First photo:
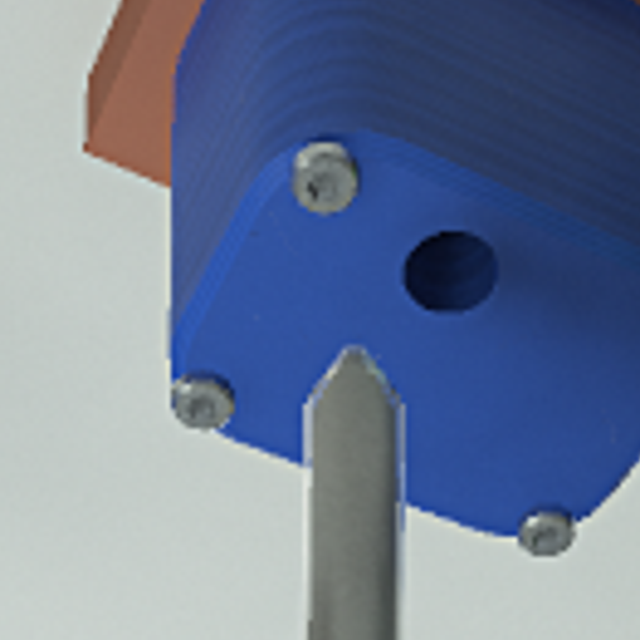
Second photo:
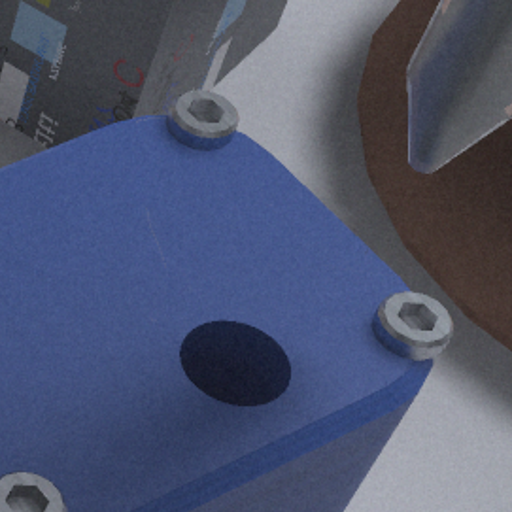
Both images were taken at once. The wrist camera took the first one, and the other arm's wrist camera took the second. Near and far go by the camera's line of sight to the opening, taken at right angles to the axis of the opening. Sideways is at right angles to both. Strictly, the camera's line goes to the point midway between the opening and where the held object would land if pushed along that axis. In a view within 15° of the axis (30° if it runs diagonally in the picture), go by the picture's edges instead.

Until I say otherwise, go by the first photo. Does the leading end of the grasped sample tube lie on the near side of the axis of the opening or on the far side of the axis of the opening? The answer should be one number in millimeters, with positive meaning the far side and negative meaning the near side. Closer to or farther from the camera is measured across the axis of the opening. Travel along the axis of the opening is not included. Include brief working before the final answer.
The first photo: tip at x=354, y=353, opening at x=450, y=273
The second photo: tip at x=422, y=163, opening at x=235, y=362
Let g be the gap along the axis, d the offset away from the first photo's camera, and s the offset to the right in the first photo
s ≈ -9.9 mm
In the first photo it looks 6.0 mm out along the axis: 0.61 g + 0.79 d + 0.03 s = 6.0
In the second photo it looks 6.4 mm across the axis (right is positive): -1.0 d + 0.01 s = 6.4
Solving: g = 18.7 mm, d = -6.5 mm
Answer: -6.5
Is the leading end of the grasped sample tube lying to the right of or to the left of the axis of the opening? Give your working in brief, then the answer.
Tip at x=354, y=353, opening at x=450, y=273
Gap along the axis ≈ 18.7 mm
Pushed straight in, it lands at x=347, y=226
Its miss has a component of 99.3 px left
Scale that way ≈ 9.99 px/mm
Offset = 99.3 / 9.99 = 9.9 mm
Answer: Left
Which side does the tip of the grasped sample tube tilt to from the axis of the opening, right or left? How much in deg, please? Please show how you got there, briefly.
Tip at x=354, y=353
30 mm back along its center line: x=353, y=586
If it were straight, that would be at x=367, y=586
The difference has a component of 13.5 px left
At about 11.53 px/mm, that's 13.5 / 11.53 = 1.2 mm
Its back end leans asin(1.2 / 30) = 2° that way, so its tip points right
Answer: 2° right
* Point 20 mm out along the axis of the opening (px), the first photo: x=463, y=409
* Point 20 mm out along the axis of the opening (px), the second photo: x=315, y=197
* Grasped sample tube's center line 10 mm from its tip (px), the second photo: x=476, y=64
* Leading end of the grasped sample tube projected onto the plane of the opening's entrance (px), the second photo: x=339, y=317
